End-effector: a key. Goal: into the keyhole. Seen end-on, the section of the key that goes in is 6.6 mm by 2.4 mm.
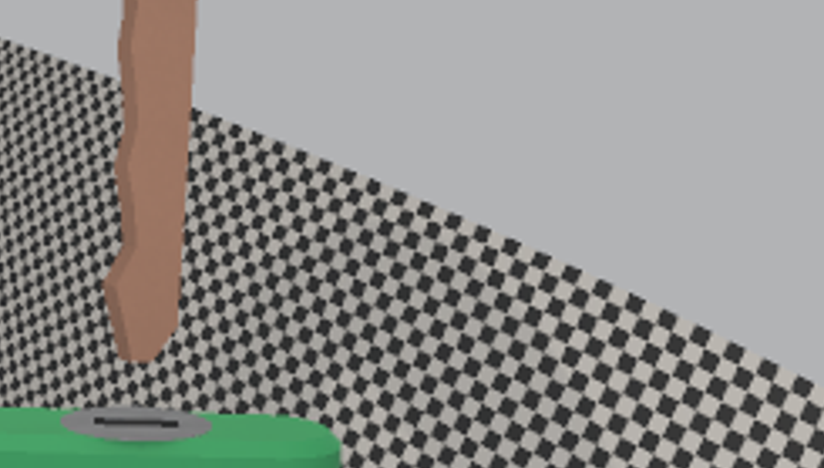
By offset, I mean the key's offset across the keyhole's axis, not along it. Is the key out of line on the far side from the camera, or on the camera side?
On the far side from the camera, 4 mm.
